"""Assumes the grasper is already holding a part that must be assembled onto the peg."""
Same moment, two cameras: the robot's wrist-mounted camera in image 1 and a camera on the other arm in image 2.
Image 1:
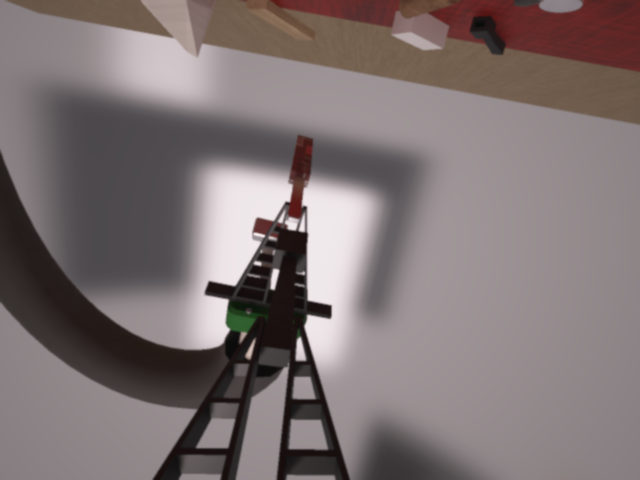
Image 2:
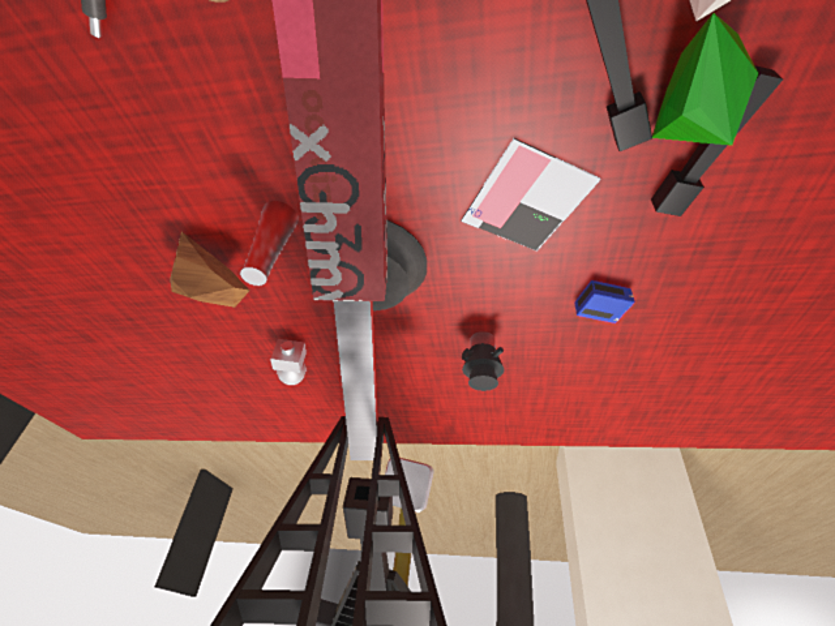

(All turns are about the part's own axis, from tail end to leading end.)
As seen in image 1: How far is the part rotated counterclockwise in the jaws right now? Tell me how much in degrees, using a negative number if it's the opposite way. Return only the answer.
-9
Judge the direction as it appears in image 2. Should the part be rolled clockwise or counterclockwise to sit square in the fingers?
Clockwise
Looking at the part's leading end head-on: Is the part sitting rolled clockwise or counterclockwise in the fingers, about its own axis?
Counterclockwise
